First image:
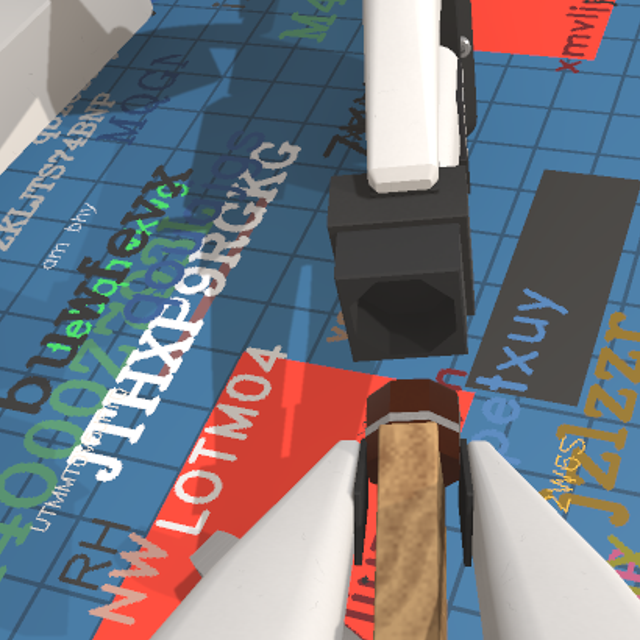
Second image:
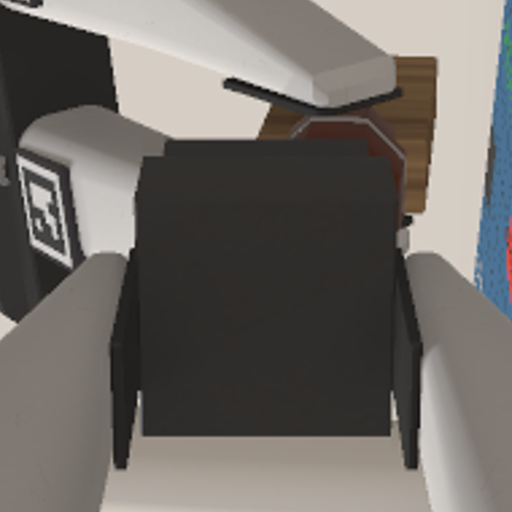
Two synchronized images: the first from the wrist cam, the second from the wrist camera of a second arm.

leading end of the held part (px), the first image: [414, 402]
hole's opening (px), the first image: [403, 318]
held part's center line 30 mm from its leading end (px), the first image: [413, 571]
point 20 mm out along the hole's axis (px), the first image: [402, 412]
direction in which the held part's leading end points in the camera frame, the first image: [0.00, -0.88, 0.47]
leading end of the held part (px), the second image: [333, 203]
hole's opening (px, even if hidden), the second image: [265, 232]
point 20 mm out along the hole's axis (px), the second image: [265, 172]
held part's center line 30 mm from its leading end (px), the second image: [354, 124]
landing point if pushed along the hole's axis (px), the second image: [337, 241]
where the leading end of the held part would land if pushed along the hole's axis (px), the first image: [414, 348]
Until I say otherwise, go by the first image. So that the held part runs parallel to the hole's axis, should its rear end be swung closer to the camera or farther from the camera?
closer
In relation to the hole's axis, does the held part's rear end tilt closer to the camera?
no
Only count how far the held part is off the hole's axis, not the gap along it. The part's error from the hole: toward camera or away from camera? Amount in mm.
Away from camera, 7.3 mm.
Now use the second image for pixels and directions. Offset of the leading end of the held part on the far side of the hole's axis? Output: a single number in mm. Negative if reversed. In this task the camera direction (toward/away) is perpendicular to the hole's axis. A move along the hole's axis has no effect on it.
1.5
